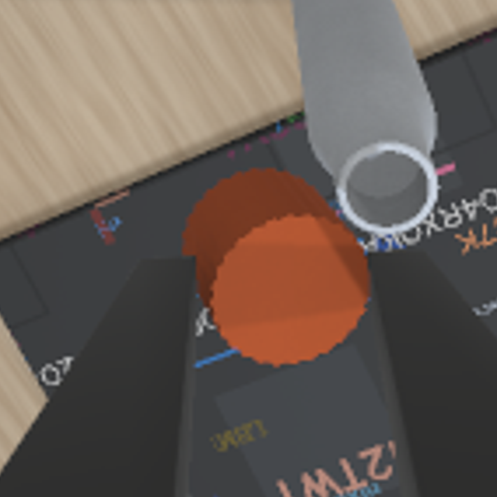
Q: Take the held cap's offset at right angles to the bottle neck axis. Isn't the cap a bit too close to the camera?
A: No
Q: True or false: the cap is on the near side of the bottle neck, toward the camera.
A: False
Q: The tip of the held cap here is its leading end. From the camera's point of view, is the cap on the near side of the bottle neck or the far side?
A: The far side.
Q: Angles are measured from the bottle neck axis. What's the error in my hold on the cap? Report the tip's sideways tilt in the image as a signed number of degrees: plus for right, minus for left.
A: -15°
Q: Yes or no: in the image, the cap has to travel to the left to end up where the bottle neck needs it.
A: No
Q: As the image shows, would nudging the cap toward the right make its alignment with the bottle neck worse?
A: No
